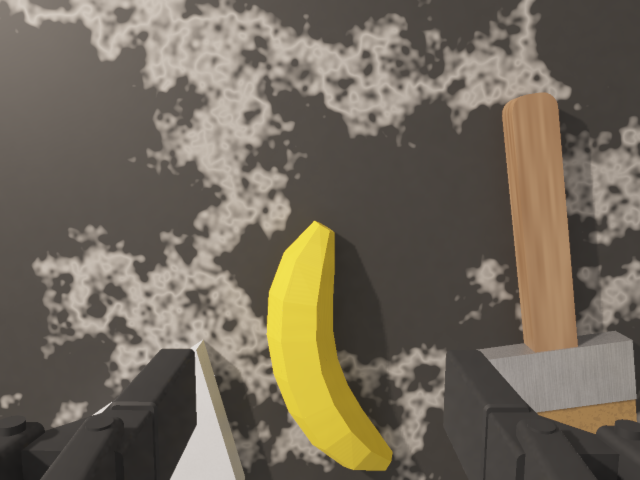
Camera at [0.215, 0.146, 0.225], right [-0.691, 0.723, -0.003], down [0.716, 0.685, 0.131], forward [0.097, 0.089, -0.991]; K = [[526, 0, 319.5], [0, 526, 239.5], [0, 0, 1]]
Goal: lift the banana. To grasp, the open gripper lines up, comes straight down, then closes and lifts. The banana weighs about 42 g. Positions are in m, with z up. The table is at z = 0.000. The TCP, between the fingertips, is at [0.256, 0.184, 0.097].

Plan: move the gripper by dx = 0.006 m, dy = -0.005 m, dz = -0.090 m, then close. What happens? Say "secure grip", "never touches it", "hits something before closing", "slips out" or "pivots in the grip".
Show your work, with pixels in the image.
Open fingertips: [228, 303] and [376, 304]
Their height above the table: 0.007 m
Way in: clear.
The fingers overlap it by 0.017 m from their tips.
Width at the pads: 0.027 m
Once gripped, the pads press on it head-on.
Weight: about 42 g
Center of mass: [317, 363], 0.027 m horizontally from the middle of where it's gripped
The pads can hold that.
Answer: secure grip
